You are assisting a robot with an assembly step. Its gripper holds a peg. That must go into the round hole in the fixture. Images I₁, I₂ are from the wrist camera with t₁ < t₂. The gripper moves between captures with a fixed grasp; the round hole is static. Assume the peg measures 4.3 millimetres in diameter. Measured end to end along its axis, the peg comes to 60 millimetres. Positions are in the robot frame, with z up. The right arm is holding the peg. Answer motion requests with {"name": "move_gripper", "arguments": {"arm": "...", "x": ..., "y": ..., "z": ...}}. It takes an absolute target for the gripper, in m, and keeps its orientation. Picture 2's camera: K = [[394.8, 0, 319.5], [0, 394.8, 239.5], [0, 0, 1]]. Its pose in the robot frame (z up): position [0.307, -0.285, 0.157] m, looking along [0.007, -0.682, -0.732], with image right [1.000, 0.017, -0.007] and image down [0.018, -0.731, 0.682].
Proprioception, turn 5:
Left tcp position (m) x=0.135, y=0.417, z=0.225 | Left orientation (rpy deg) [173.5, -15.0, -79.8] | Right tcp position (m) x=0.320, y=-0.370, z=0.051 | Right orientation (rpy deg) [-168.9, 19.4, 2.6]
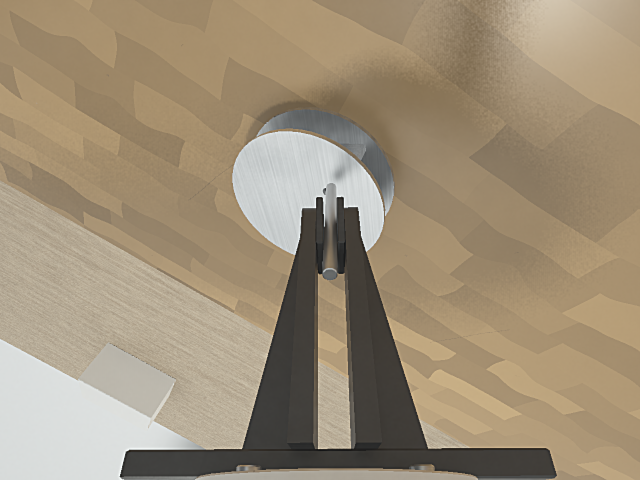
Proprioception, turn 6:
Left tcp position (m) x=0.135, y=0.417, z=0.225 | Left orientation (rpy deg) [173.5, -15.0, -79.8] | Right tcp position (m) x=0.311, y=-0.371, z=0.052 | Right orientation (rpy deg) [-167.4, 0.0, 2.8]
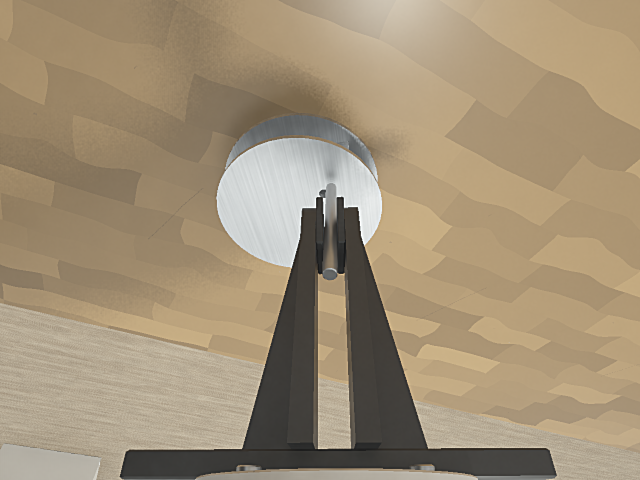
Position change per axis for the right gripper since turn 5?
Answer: x=-0.009, y=-0.001, z=0.001
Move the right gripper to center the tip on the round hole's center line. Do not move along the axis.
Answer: {"name": "move_gripper", "arguments": {"arm": "right", "x": 0.308, "y": -0.377, "z": 0.052}}
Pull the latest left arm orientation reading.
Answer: [173.5, -15.0, -79.8]
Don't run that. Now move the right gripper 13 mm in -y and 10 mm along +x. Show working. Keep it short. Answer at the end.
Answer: Now at x=0.311, y=-0.371, z=0.052
Move by x=0.010, y=-0.013, z=0.000
x: 0.311 + 0.010 = 0.321
y: -0.371 - 0.013 = -0.384
z: 0.052 + 0.000 = 0.052
Final answer: {"name": "move_gripper", "arguments": {"arm": "right", "x": 0.321, "y": -0.384, "z": 0.052}}
